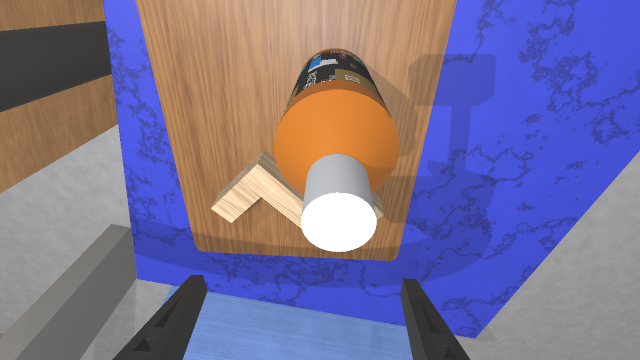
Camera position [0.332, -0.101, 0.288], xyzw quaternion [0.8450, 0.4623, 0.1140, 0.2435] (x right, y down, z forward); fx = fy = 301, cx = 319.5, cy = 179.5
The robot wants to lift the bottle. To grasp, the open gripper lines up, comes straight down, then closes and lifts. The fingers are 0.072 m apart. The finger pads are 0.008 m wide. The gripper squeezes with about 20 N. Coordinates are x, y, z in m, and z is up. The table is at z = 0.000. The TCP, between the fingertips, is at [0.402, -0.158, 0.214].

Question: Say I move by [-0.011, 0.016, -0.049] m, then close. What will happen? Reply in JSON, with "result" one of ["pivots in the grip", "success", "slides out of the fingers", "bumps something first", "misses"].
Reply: {"result": "success"}

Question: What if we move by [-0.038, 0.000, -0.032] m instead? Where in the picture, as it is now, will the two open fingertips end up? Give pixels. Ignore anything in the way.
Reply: [168, 166] and [344, 166]

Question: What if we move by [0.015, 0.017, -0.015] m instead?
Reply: [273, 261] and [448, 264]

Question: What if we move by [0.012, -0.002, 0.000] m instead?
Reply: [224, 302] and [411, 306]

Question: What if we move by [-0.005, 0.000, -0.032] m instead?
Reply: [223, 219] and [382, 221]

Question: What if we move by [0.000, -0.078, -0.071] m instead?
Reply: [158, 236] and [267, 238]

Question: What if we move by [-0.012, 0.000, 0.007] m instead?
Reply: [171, 280] and [389, 284]
